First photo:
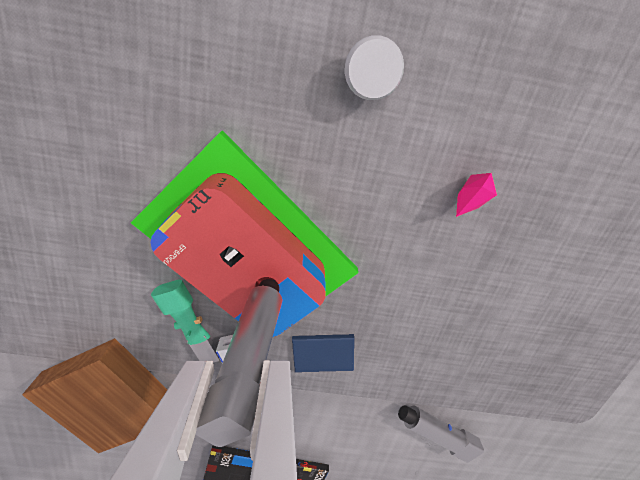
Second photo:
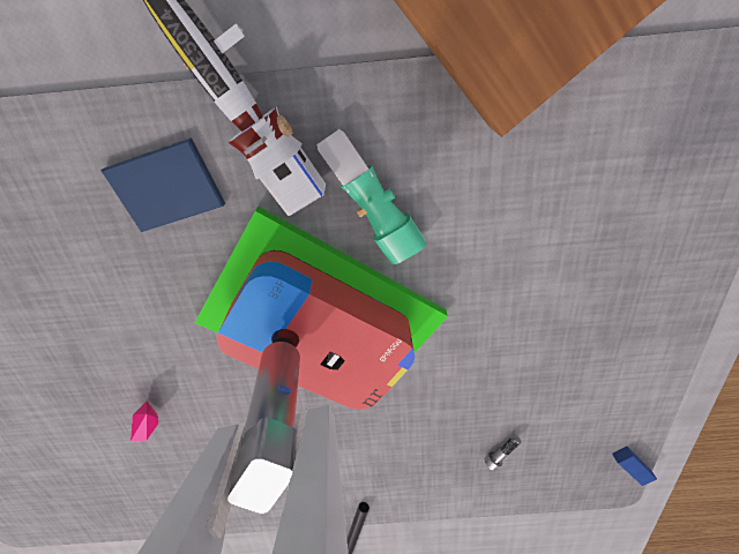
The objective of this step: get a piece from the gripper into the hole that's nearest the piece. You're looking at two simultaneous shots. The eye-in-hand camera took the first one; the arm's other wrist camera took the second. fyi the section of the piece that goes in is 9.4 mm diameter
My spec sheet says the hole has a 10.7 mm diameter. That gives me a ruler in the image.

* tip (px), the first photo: (269, 286)
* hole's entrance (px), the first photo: (266, 287)
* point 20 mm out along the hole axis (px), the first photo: (261, 315)
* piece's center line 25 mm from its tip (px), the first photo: (255, 328)
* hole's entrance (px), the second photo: (285, 339)
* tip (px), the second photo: (282, 347)
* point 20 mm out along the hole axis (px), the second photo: (277, 375)
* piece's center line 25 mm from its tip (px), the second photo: (276, 386)
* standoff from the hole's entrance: 2.0 mm
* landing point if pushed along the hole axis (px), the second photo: (283, 343)
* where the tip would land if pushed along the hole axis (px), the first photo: (270, 284)
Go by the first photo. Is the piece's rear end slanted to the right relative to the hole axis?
no
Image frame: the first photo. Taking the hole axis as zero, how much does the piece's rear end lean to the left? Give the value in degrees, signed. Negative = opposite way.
5
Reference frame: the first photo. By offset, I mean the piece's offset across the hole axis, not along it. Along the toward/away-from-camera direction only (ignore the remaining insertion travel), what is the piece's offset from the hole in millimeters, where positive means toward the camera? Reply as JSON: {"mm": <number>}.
{"mm": 2.0}
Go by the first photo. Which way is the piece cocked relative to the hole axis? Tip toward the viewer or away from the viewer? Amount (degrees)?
8° toward
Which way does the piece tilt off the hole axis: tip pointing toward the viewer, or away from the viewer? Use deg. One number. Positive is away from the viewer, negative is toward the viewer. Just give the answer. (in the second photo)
9
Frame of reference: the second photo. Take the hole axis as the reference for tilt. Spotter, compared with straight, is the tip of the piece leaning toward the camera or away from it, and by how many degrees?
Away from the camera, 9°
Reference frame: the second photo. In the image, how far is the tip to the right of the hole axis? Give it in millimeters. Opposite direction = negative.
-0.4
